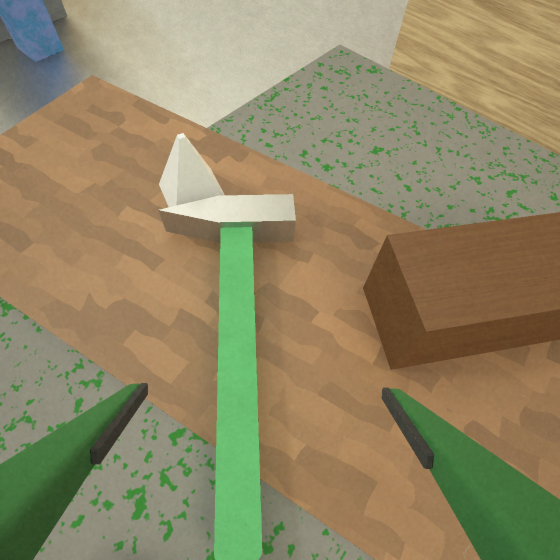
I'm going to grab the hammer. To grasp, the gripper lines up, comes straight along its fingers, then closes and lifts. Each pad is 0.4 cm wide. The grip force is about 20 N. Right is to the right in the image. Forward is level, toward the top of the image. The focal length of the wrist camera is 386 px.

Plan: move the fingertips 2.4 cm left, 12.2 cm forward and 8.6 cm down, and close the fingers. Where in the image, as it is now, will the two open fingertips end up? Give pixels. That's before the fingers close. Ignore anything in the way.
[175, 245] and [292, 248]

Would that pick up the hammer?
Yes.
